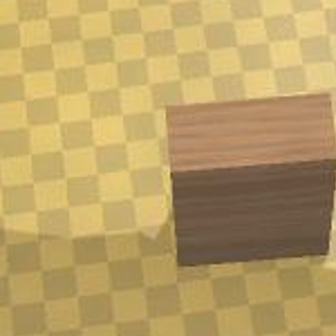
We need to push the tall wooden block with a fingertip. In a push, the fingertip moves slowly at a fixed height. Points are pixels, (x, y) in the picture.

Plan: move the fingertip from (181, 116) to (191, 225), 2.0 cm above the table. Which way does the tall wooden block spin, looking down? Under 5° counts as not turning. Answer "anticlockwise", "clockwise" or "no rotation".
anticlockwise
